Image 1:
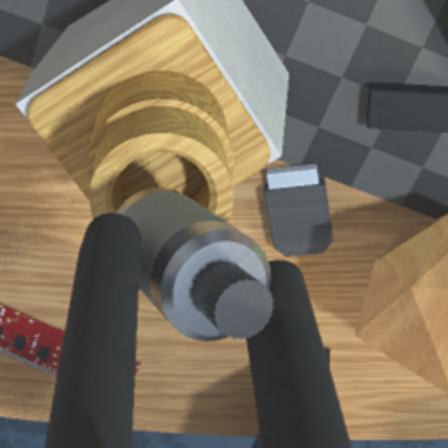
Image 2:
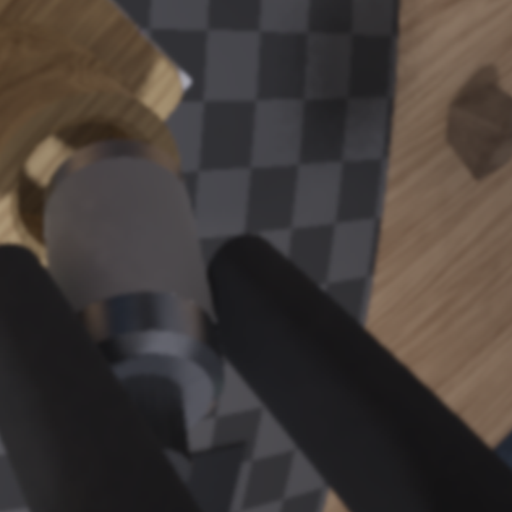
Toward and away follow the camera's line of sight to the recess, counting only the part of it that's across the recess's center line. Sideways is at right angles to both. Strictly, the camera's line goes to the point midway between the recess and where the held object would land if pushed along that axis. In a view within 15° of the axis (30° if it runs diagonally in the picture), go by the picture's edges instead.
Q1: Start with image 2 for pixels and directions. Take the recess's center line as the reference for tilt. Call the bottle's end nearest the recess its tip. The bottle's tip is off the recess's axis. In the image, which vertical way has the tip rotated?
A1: Up
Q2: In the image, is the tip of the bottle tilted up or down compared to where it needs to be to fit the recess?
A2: up
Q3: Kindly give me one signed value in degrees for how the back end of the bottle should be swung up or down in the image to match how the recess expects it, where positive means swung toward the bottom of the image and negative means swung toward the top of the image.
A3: -22°
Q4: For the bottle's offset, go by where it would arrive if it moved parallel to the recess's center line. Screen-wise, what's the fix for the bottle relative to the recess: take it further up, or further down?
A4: Take it further down on the screen.
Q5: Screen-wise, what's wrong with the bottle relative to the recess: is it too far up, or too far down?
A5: It's too far up on the screen.
